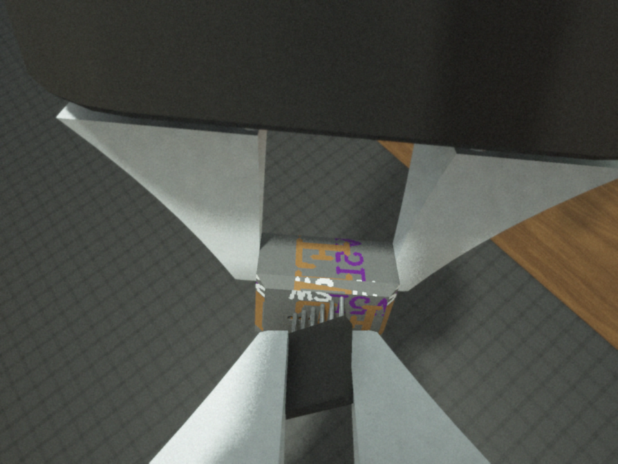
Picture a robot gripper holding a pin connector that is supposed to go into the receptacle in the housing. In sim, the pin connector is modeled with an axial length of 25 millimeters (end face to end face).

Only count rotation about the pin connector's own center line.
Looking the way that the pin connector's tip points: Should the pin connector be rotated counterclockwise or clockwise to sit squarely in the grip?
clockwise
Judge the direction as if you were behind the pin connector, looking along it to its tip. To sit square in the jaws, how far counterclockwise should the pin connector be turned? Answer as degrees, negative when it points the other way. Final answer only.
-31
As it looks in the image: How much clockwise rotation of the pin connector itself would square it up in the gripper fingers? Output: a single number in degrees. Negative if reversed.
31
